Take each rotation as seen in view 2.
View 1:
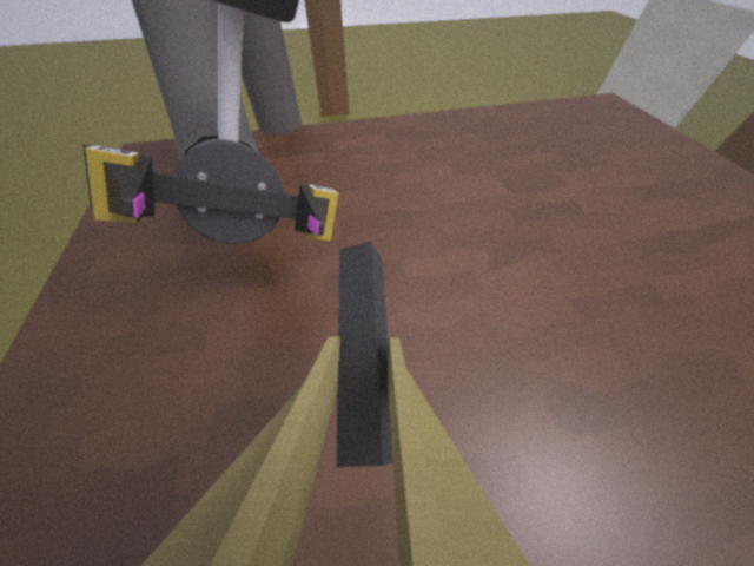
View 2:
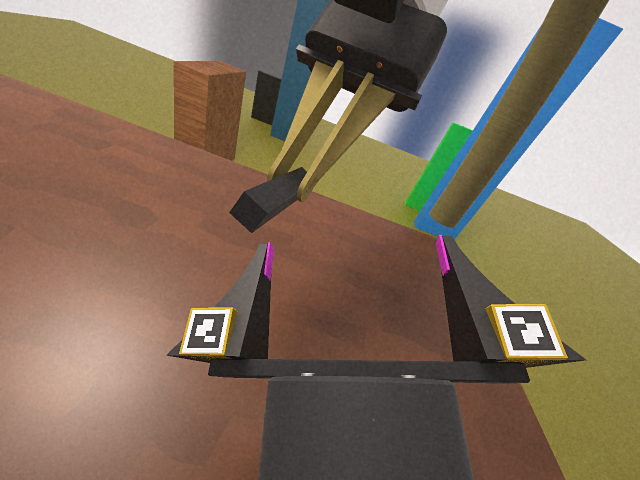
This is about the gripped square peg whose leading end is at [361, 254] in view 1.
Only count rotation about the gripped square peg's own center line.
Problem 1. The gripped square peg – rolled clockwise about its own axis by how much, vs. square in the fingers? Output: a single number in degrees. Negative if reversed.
20

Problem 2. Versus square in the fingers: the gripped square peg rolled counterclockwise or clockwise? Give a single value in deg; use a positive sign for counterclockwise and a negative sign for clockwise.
-20
